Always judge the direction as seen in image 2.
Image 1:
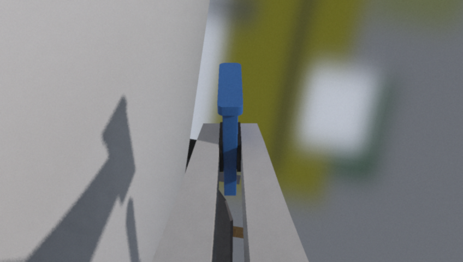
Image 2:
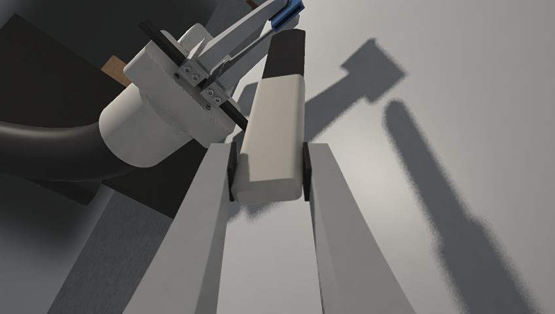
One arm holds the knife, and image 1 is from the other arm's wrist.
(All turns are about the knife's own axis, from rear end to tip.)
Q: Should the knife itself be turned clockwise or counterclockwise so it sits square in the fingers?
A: Clockwise
